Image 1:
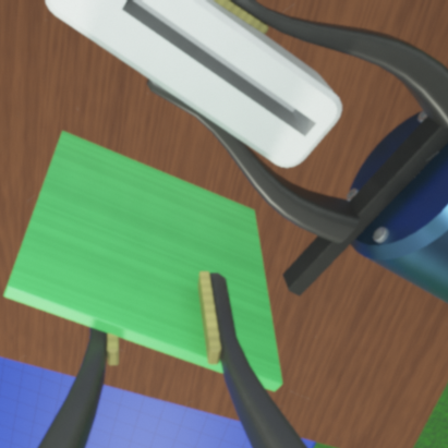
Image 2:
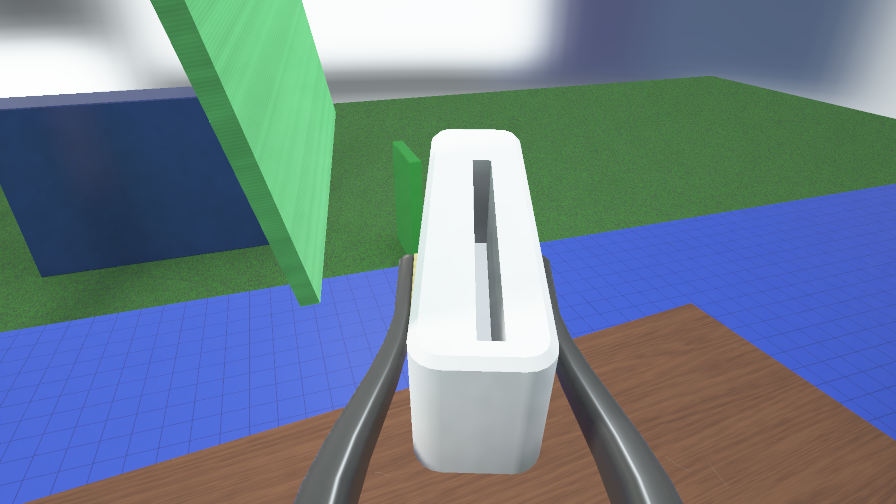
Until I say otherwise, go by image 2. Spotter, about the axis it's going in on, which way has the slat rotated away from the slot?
Counterclockwise
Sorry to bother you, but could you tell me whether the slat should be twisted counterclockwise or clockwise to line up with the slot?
Clockwise
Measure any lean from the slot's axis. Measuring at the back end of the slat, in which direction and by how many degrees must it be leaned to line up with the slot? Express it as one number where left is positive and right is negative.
-8°
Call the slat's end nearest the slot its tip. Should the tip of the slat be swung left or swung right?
It should be swung left.
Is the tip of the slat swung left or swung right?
It's swung right.
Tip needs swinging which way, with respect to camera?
Toward the camera.
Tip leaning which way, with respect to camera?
Away from the camera.
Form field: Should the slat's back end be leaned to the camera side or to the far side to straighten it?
The back end should be leaned 6° to the far side.
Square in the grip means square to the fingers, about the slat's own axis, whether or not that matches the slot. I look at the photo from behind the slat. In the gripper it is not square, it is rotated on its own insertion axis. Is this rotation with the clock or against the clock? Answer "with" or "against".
with
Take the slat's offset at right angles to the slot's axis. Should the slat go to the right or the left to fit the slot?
It should go to the right.
